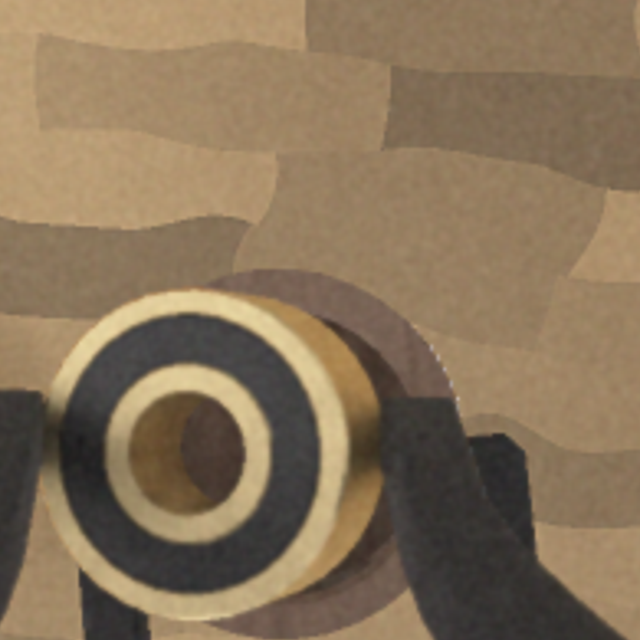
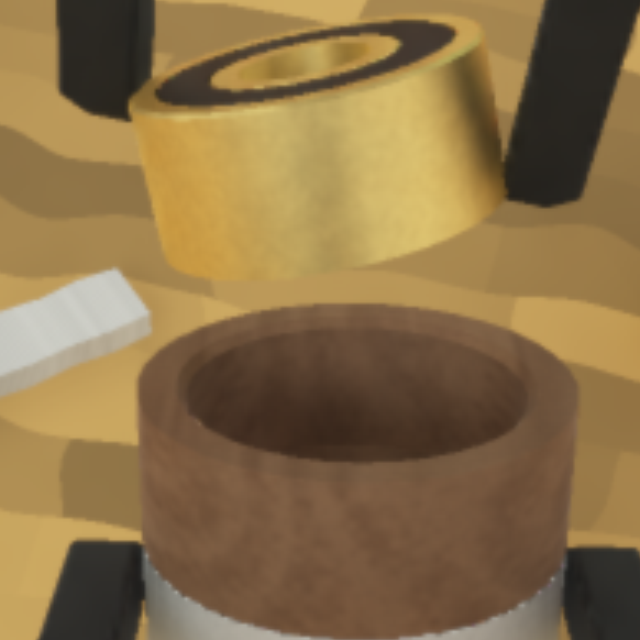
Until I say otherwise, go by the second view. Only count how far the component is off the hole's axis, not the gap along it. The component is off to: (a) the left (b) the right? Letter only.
a

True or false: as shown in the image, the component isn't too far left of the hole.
False

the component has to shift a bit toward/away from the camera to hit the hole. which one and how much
toward, 1 mm

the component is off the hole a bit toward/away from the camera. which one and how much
away, 1 mm

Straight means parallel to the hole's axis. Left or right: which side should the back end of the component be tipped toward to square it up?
Right

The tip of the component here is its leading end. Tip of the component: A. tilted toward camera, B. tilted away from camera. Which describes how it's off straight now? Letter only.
A
